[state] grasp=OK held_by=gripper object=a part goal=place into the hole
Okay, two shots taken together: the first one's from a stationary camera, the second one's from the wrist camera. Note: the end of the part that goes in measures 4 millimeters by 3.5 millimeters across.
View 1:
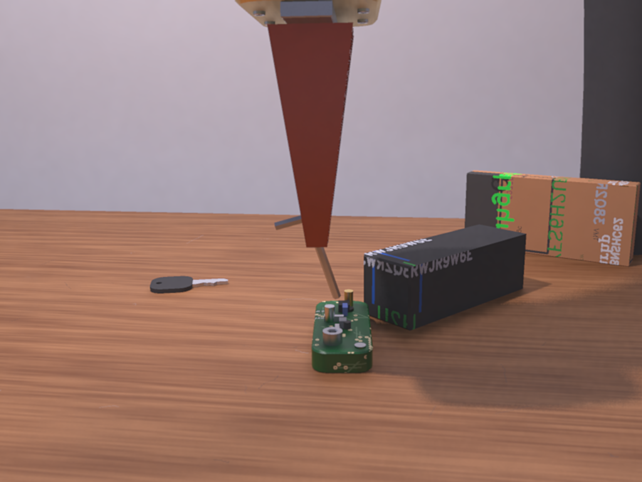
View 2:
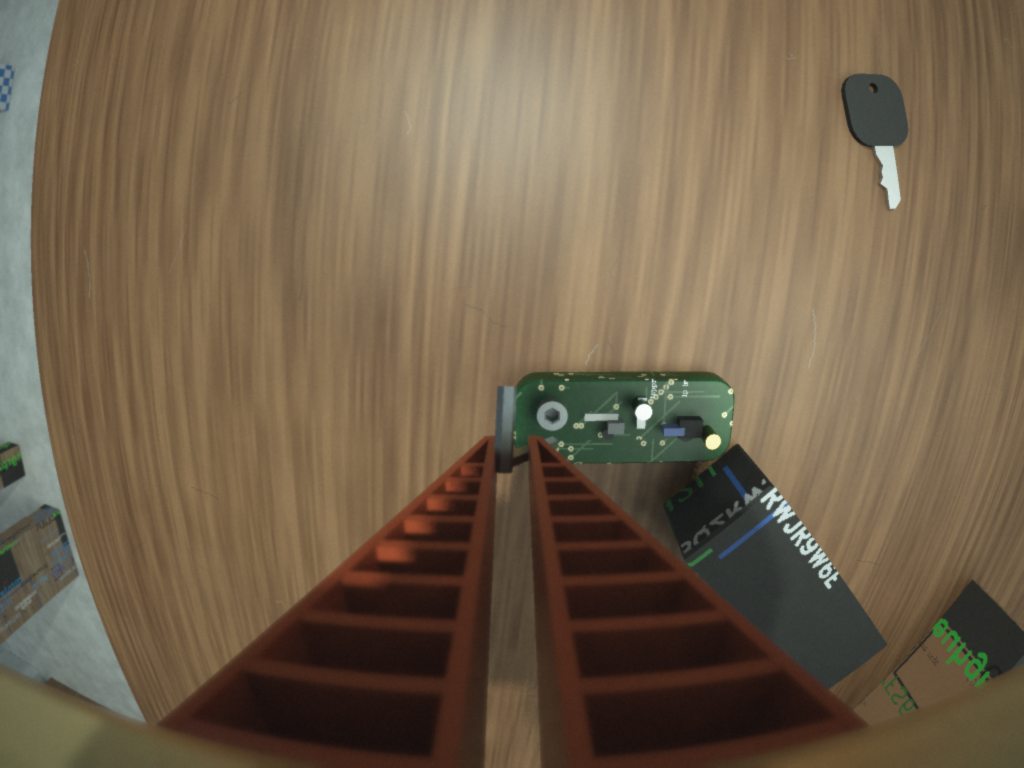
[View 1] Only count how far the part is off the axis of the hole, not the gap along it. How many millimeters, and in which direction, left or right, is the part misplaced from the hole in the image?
2 mm, right
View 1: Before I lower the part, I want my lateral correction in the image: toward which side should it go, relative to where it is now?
The left.
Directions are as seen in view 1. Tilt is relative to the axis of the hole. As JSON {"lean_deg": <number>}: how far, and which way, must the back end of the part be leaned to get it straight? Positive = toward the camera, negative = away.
{"lean_deg": -14}
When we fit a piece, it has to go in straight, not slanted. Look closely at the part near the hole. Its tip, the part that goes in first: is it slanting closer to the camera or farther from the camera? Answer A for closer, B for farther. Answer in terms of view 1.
B
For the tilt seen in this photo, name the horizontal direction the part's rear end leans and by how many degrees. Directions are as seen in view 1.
Left, 17°
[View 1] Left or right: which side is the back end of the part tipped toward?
Left
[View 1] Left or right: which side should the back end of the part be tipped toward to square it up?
Right
